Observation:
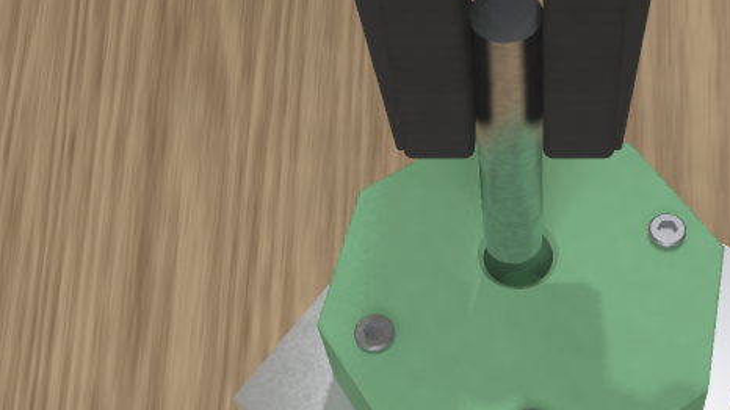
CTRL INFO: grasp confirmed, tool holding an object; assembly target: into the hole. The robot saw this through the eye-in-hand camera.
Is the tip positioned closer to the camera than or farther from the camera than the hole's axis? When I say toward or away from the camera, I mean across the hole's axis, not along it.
closer
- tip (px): [513, 238]
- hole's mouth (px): [518, 253]
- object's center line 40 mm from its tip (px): [507, 63]
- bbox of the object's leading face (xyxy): [484, 213, 542, 263]
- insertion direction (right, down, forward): [0.00, 0.56, 0.83]
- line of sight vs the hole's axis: 30°
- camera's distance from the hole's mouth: 18.1 cm
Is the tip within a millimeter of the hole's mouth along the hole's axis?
no
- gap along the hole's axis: 0.006 m
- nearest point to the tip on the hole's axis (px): [517, 234]
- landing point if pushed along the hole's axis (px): [514, 257]
